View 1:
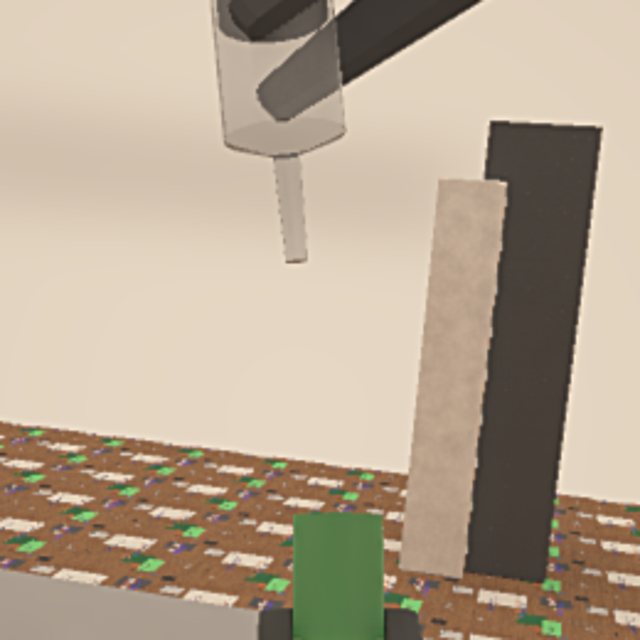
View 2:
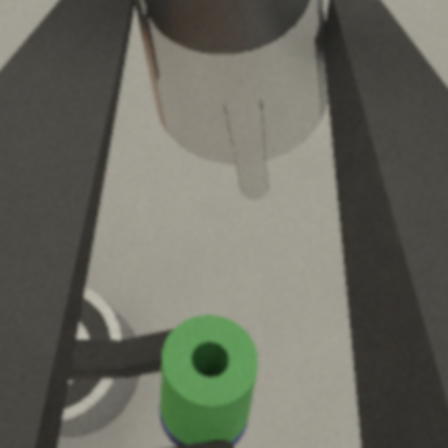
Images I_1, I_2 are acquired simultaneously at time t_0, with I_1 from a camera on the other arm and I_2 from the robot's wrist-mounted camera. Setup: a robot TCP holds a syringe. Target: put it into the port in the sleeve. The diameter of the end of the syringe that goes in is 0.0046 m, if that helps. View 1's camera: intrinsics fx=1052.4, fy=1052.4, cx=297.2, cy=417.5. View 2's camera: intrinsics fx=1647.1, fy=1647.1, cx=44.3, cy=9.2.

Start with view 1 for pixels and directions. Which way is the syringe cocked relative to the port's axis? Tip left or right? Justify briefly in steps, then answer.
Tip at (296, 261)
30 mm back along its center line: (279, 80)
If it were straight, that would be at (296, 89)
The difference has a component of 16.8 px left
At about 6.0 px/mm, that's 16.8 / 6.0 = 2.8 mm
Its back end leans asin(2.8 / 30) = 5° that way, so its tip points right
Answer: right
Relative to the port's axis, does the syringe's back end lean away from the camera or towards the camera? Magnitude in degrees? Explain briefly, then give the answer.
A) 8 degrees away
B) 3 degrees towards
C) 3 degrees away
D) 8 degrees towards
Tip at (296, 261)
30 mm back along its center line: (279, 80)
If it were straight, that would be at (296, 89)
The difference has a component of 11.5 px towards the camera
At about 2.82 px/mm, that's 11.5 / 2.82 = 4.1 mm
Its back end leans asin(4.1 / 30) = 8° that way, so its tip points away from the camera
Answer: D
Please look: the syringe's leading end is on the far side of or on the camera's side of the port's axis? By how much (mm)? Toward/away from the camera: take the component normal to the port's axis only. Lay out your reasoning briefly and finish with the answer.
View 1: tip at (296, 261), port at (337, 515)
View 2: tip at (254, 187), port at (210, 359)
Let g be the gap along the axis, d the offset away from view 1's camera, and s the offset to the right in view 1
s ≈ -6.4 mm
In view 1 it looks 41.5 mm out along the axis: 1.0 g - 0.06 d = 41.5
In view 2 it looks 3.0 mm across the axis (right is positive): 0.99 d + 0.12 s = 3.0
Solving: g = 41.7 mm, d = 3.8 mm
Answer: far side, 3.8 mm
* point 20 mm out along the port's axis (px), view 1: (337, 387)
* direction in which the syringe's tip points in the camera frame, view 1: [0.10, 1.00, -0.02]
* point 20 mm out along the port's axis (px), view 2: (216, 303)
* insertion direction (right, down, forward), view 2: [0.04, 0.55, 0.83]
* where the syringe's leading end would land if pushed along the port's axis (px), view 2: (235, 318)
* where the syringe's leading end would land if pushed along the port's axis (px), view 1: (296, 517)
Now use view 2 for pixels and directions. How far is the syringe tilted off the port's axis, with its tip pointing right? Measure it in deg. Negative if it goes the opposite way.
8
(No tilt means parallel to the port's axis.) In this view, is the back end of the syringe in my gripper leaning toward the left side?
Yes
